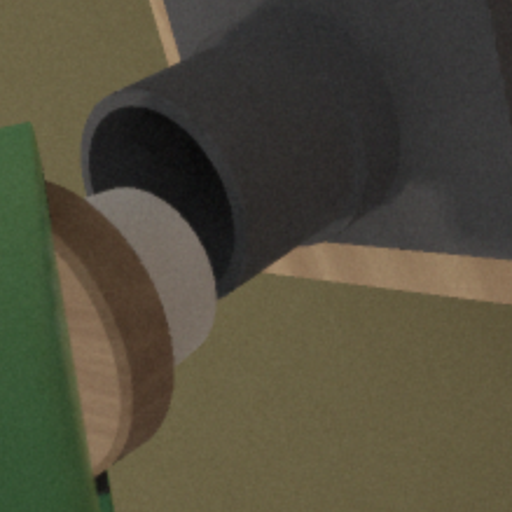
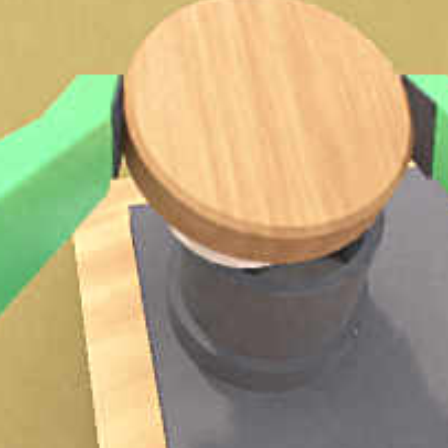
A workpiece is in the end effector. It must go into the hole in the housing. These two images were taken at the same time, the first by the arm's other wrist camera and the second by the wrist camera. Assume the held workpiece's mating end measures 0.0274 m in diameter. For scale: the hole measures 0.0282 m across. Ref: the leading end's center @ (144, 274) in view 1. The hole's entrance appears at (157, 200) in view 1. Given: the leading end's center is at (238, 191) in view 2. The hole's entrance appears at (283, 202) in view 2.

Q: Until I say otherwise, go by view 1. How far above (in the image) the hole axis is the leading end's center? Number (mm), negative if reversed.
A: -8

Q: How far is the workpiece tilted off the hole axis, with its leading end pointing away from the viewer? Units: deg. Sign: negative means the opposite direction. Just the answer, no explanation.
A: +7

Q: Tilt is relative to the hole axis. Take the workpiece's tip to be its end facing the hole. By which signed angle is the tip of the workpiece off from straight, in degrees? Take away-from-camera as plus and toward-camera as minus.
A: +7°
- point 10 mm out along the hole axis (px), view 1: (106, 229)
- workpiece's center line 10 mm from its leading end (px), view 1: (94, 301)
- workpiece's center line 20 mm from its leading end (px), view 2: (265, 120)
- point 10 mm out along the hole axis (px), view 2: (290, 167)
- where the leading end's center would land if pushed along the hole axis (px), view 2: (235, 215)
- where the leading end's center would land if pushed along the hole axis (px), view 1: (177, 253)

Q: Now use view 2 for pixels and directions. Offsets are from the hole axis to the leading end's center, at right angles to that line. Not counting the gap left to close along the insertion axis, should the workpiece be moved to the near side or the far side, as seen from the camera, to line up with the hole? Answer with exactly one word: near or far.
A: far

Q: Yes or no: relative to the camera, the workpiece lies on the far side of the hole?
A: No
